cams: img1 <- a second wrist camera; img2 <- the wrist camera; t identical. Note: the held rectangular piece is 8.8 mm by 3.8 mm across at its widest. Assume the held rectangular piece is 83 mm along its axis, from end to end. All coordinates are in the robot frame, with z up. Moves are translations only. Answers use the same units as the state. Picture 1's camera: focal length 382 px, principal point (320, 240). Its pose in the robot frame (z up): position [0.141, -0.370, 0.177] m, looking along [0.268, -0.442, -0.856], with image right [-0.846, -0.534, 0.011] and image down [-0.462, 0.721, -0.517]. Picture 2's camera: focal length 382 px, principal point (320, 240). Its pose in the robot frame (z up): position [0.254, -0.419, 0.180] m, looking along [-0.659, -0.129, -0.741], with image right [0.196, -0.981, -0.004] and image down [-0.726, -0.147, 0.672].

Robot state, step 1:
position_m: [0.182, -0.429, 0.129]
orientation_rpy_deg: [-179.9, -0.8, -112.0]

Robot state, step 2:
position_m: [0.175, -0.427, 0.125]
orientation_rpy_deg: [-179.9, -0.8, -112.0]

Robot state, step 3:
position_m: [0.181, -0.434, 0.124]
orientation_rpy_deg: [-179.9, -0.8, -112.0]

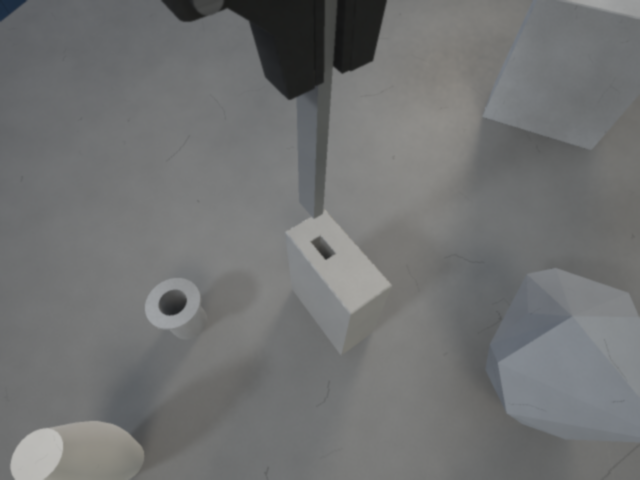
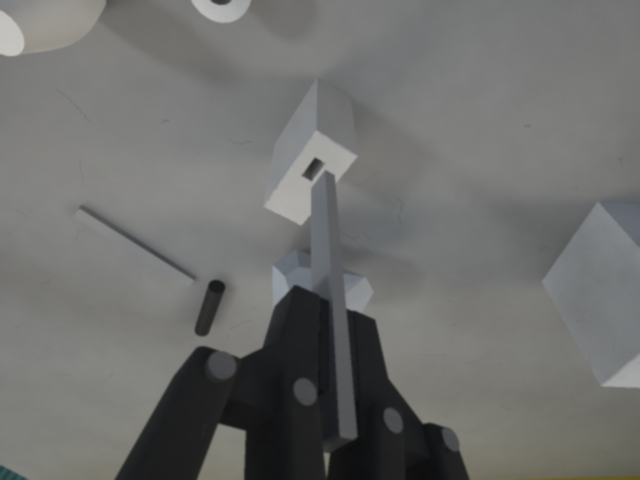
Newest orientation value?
[-179.9, -0.8, -112.0]
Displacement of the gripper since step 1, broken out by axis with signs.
[-0.001, -0.005, -0.005]
